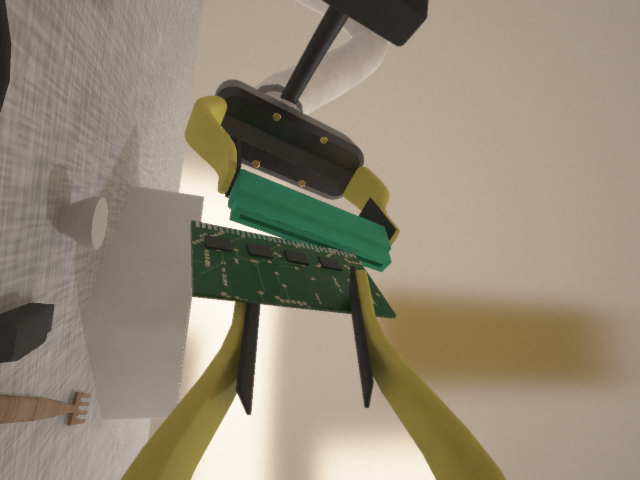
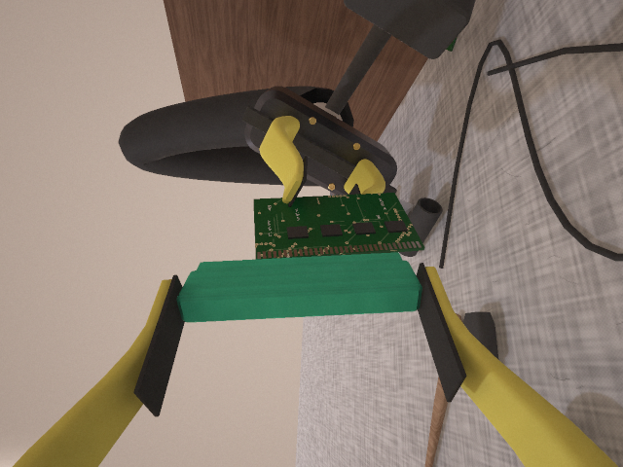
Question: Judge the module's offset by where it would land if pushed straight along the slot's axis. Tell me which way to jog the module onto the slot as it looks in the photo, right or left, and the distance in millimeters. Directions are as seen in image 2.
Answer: Left, 16.8 millimeters
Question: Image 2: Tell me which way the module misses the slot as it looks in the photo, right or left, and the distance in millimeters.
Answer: Right, 16.8 millimeters
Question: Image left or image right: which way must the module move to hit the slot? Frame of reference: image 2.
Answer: Image left
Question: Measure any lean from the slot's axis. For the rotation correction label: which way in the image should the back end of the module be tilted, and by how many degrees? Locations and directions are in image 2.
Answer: Right, 5°
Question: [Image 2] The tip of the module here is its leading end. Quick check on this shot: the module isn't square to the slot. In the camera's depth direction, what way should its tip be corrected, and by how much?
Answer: Toward the camera, 16°
